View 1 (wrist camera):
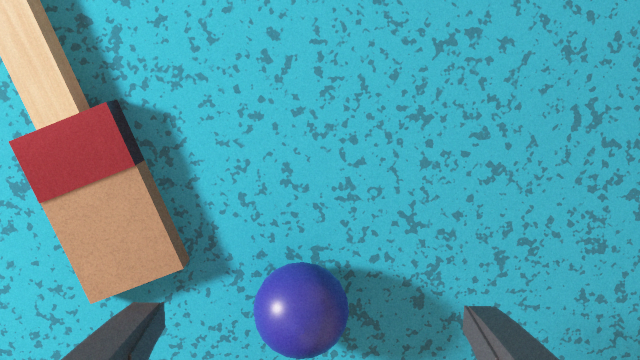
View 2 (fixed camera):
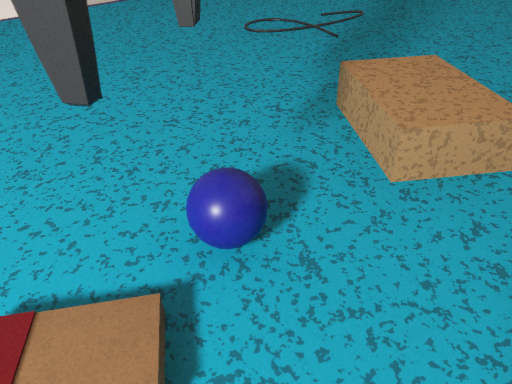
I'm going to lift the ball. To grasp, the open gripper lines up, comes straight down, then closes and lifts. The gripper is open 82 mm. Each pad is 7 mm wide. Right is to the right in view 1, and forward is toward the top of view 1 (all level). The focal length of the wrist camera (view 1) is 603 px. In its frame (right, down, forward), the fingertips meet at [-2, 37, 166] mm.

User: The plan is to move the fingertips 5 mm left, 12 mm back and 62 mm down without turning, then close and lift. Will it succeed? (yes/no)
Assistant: no

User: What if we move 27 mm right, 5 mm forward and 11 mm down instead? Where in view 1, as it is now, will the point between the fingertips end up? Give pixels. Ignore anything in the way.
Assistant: [407, 285]

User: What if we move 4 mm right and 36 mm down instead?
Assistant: [327, 270]
